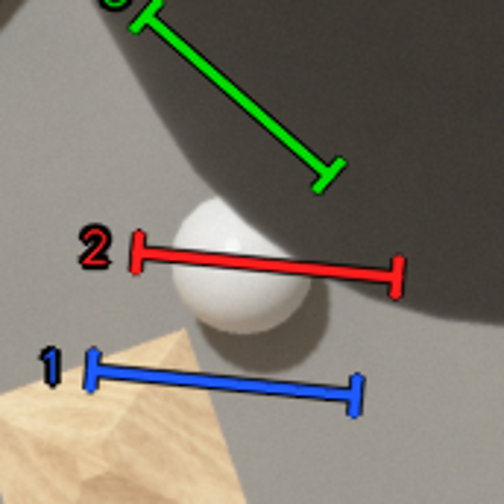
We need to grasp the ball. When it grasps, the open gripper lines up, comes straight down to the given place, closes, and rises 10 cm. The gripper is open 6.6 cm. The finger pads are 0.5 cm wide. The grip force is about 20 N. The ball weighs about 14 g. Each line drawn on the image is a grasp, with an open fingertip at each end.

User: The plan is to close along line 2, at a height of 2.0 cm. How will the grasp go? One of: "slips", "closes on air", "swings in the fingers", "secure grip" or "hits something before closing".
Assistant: secure grip
